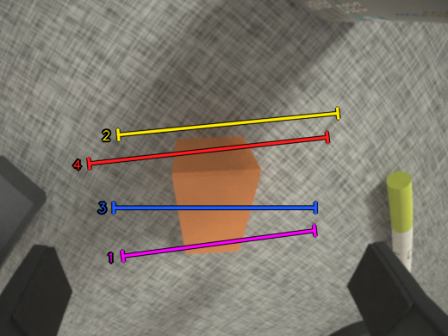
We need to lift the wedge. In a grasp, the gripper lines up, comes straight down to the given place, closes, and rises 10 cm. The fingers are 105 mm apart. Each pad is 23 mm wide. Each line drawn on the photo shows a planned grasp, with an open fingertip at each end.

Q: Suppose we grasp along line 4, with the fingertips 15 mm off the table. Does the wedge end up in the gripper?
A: Yes
